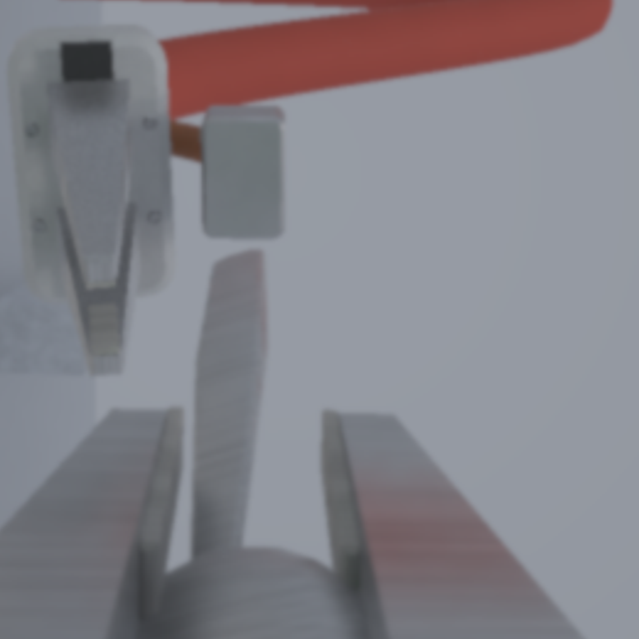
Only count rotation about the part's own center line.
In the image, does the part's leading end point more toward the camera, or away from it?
away

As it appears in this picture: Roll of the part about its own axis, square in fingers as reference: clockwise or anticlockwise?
anticlockwise

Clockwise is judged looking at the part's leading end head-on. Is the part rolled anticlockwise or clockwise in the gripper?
clockwise

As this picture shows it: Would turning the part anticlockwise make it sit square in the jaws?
no

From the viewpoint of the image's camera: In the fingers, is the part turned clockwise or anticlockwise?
anticlockwise
